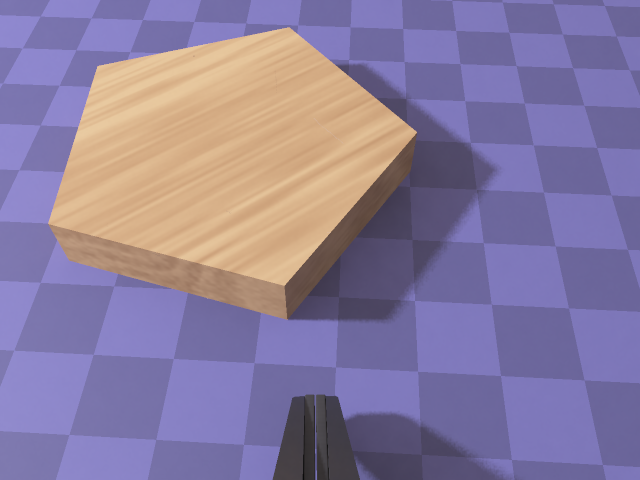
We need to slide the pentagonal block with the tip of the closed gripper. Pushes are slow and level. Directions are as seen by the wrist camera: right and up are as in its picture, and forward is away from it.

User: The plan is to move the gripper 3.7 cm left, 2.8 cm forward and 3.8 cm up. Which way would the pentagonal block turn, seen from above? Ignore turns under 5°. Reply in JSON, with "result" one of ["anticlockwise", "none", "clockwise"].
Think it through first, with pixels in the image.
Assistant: The push goes from (315, 406) to (147, 196).
In the image, it goes mostly up.
The center of mass is at (232, 154).
The push's line passes left of the center of mass.
Pushing up, left of the center of mass, turns it clockwise.
Answer: {"result": "clockwise"}
